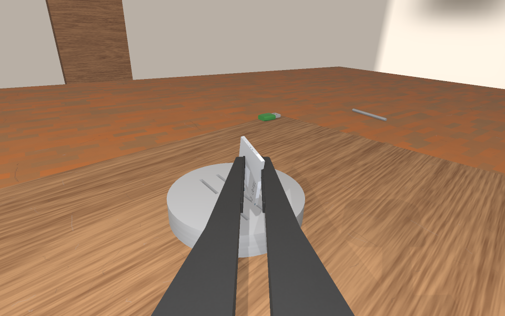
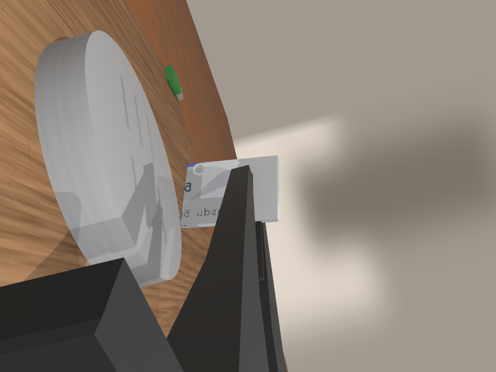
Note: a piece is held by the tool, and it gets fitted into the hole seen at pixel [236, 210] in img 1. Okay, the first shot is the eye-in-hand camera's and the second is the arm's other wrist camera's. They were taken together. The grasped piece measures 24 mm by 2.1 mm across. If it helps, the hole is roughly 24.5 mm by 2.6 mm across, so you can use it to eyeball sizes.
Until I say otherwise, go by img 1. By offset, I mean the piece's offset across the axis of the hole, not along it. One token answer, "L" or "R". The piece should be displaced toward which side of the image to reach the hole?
L
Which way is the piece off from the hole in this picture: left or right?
right
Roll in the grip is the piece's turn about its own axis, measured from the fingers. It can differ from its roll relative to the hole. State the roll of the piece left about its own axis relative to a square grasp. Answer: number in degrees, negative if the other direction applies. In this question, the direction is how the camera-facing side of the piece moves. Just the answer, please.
-27
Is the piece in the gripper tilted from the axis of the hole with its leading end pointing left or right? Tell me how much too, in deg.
4° left
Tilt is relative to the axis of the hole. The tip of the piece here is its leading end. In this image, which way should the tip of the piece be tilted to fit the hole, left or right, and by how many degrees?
Right, 4 degrees
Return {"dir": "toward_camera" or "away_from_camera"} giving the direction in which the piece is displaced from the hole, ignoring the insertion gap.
{"dir": "toward_camera"}
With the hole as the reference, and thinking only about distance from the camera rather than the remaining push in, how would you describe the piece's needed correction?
Further from the camera
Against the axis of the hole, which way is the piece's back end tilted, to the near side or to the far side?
near side
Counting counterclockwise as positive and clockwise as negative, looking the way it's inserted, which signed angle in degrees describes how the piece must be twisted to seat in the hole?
9°
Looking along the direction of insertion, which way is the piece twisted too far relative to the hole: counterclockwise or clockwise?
clockwise
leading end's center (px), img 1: [246, 191]
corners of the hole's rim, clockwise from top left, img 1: [224, 201], [228, 200], [250, 219], [246, 220]
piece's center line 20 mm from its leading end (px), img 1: [250, 165]
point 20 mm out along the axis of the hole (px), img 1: [237, 181]
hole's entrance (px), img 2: [136, 187]
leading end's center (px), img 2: [184, 195]
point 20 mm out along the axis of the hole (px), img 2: [192, 172]
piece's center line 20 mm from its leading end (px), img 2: [242, 190]
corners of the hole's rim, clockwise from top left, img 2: [130, 154], [133, 158], [141, 221], [139, 219]
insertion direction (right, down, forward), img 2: [-0.97, 0.26, 0.04]
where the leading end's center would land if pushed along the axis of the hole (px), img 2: [141, 206]
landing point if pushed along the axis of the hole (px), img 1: [246, 213]
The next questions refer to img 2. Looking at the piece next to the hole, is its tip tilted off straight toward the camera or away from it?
Its tip is tilted off away from the camera.
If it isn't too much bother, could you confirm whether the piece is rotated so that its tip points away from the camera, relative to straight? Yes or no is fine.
Yes
